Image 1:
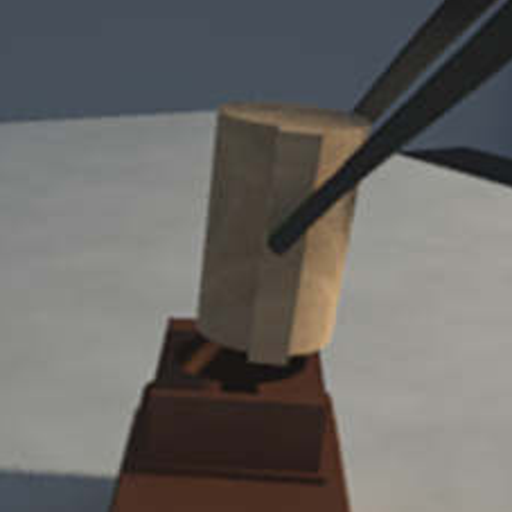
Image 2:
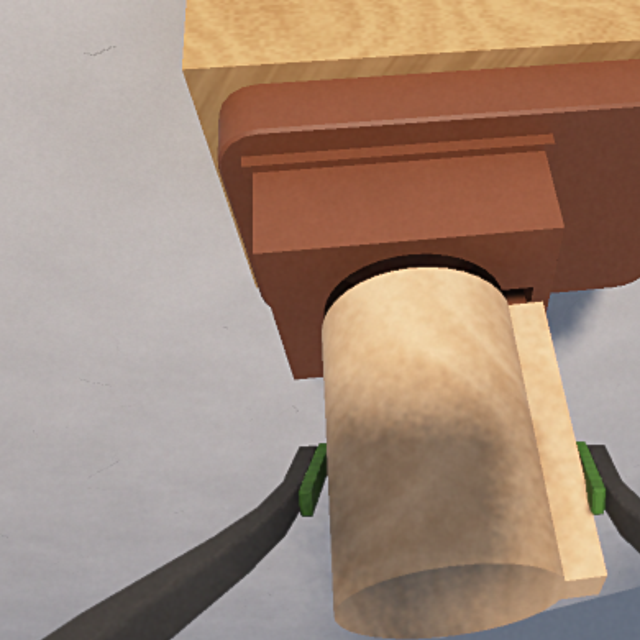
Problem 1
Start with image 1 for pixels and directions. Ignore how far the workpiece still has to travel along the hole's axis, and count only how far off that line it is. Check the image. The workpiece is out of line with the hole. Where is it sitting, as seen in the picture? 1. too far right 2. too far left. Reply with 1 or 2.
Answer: 1

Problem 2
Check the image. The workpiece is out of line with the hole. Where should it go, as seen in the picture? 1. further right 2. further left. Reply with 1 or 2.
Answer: 2

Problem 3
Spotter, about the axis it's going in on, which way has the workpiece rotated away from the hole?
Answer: Counterclockwise

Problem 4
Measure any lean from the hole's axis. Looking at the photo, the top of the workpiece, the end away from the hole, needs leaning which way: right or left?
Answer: left
